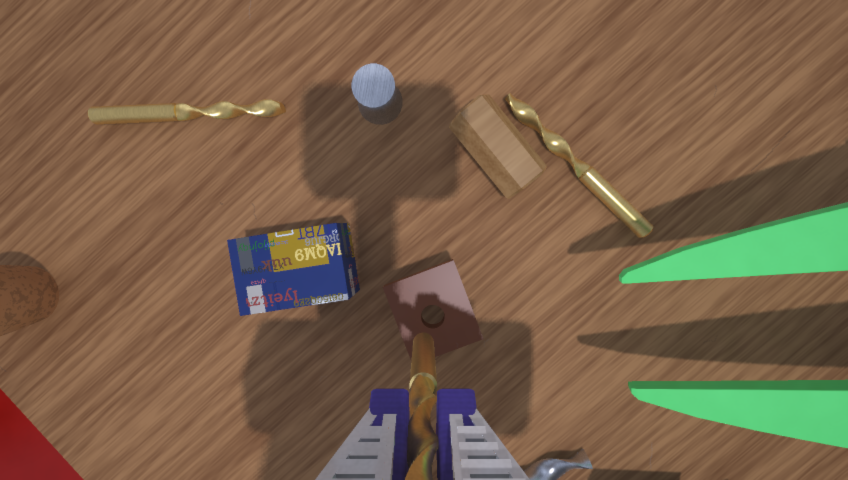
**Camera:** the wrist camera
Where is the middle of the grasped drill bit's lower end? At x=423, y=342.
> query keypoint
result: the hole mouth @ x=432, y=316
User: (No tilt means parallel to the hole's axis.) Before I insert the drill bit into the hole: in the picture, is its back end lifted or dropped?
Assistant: Dropped

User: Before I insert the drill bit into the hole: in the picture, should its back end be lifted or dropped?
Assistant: Lifted

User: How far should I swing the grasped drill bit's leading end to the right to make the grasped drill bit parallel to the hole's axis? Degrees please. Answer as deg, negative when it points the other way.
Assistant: +1

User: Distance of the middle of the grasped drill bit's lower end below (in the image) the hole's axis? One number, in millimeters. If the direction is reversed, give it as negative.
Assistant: +6

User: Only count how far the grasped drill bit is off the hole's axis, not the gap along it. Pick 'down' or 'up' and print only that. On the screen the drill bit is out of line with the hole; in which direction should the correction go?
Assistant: up
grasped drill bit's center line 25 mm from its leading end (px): x=423, y=371
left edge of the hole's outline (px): x=420, y=316
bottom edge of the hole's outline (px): x=432, y=328
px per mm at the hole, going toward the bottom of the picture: 2.7
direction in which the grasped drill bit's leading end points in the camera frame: [0.00, -0.07, 1.00]
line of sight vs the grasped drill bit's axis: 18°

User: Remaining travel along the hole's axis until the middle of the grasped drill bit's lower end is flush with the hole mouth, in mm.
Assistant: Can't tell exactly from nearly end-on: probably 5 to 21 mm. A side view would settle it.
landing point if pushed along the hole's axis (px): x=424, y=331
